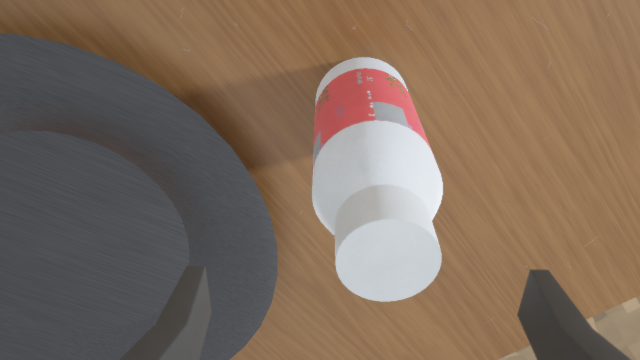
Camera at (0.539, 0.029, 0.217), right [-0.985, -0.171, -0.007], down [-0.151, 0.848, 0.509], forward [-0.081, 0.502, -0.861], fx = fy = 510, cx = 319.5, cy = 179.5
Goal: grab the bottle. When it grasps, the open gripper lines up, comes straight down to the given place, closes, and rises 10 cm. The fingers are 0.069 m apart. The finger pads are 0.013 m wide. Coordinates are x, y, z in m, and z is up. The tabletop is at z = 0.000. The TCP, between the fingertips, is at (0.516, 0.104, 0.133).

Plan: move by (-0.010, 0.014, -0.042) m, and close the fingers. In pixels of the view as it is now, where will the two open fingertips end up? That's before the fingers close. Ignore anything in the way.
(266, 233) and (491, 235)

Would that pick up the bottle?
Yes

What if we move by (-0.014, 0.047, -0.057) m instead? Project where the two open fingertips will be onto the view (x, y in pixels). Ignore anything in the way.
(271, 282) and (460, 284)

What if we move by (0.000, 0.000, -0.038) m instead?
(234, 197) and (478, 199)

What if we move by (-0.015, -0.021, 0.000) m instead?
(291, 223) and (634, 226)
